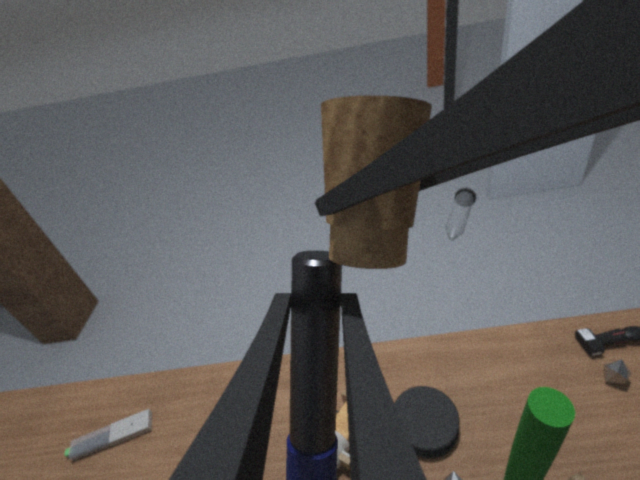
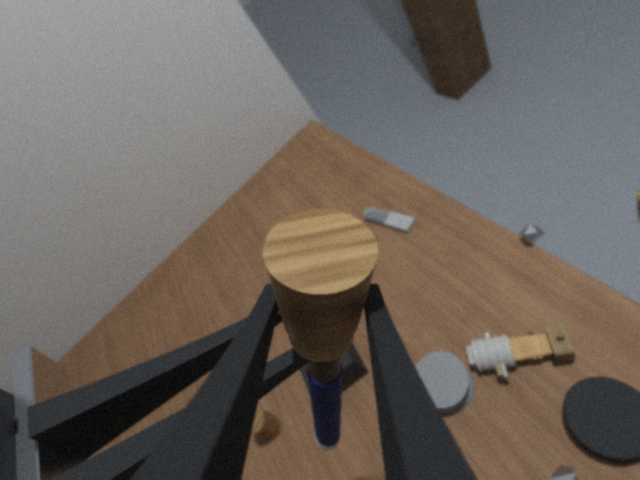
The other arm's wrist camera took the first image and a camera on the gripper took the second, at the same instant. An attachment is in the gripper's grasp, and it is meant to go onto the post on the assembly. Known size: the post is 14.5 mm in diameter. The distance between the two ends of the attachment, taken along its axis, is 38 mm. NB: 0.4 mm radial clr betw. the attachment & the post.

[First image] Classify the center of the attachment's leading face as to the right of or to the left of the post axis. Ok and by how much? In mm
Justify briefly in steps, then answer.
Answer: Leading end at [367, 259], post at [317, 255]
Gap along the axis ≈ 1.0 mm
Pushed straight on, it lands at [367, 263]
Its miss has a component of 50.1 px to the right
Scale that way ≈ 3.66 px/mm
Offset = 50.1 / 3.66 = 13.7 mm
Answer: 13.7 mm right
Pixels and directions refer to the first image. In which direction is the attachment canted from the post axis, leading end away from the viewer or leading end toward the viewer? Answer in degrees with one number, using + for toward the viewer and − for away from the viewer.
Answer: 1
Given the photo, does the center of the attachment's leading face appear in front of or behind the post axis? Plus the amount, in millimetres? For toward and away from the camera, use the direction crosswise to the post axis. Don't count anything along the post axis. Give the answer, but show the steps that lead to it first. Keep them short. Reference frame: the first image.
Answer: The first image: leading end at [367, 259], post at [317, 255]
The second image: leading end at [321, 331], post at [320, 292]
Let g be the gap along the axis, d the offset away from the first image's camera, and s the offset to the right in the first image
s ≈ 13.7 mm
In the first image it looks -0.9 mm out along the axis: 0.97 g + 0.24 d - 0.02 s = -0.9
In the second image it looks -0.4 mm across the axis (right is positive): 0.9 d + 0.44 s = -0.4
Solving: g = 1.1 mm, d = -7.1 mm
Answer: 7.1 mm in front
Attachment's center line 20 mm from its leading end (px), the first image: [371, 182]
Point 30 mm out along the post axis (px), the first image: [320, 146]
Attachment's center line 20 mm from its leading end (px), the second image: [321, 293]
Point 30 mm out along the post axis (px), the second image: [317, 229]
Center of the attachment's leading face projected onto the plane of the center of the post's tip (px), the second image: [321, 333]
